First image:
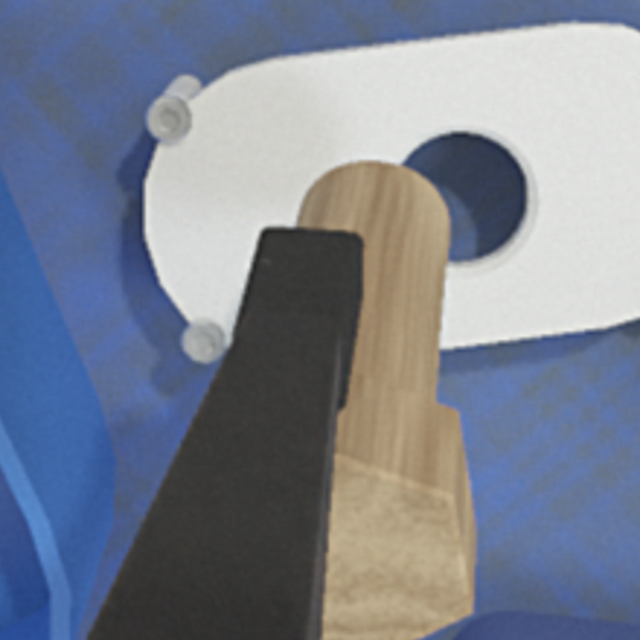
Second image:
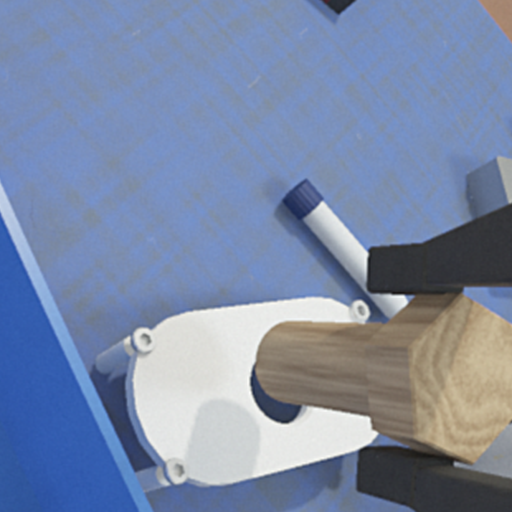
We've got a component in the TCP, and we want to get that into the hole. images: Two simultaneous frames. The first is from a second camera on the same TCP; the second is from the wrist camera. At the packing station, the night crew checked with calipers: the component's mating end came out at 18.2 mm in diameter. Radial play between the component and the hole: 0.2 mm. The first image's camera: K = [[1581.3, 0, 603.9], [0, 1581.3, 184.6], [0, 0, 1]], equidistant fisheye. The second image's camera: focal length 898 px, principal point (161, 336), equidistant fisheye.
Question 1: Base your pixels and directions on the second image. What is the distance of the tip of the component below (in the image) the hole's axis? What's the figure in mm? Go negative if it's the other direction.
-4.7
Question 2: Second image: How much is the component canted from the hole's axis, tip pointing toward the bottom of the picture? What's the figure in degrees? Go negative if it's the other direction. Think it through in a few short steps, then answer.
Tip at (290, 361)
50 mm back along its center line: (443, 377)
If it were straight, that would be at (454, 288)
The difference has a component of 76.8 px toward the bottom of the picture
At about 5.65 px/mm, that's 76.8 / 5.65 = 13.6 mm
Its back end leans asin(13.6 / 50) = 16° that way, so its tip points toward the top of the picture
Answer: -16
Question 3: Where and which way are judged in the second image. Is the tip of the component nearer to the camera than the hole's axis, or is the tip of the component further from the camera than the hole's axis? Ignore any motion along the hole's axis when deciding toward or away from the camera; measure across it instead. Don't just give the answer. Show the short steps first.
The second image: tip at (290, 361), hole at (283, 386)
The first image: tip at (373, 226), hole at (460, 202)
Let g be the gap along the axis, d the offset away from the second image's camera, and s the offset downward in the second image
s ≈ -4.7 mm
In the second image it looks 3.5 mm out along the axis: 0.64 g + 0.77 d + 0.01 s = 3.5
In the first image it looks -10.7 mm across the axis (right is positive): 1.0 d = -10.7
Solving: g = 18.4 mm, d = -10.7 mm
Answer: nearer
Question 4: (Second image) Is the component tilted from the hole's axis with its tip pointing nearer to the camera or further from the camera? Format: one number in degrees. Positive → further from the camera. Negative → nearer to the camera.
11
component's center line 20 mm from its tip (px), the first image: (357, 325)
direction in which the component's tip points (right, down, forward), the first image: [-0.03, -0.51, 0.86]
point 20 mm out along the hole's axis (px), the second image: (335, 365)
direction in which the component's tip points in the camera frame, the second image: [-0.41, -0.03, 0.91]
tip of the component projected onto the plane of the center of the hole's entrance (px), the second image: (243, 381)
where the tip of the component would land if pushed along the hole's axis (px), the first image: (371, 191)
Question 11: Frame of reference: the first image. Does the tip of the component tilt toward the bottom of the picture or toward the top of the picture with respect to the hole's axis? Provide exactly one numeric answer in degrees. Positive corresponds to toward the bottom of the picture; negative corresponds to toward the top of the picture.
-18
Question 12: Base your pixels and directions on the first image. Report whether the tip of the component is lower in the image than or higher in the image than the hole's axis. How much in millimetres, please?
1.9 mm higher
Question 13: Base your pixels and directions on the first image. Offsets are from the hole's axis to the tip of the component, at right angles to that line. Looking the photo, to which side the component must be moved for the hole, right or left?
Right
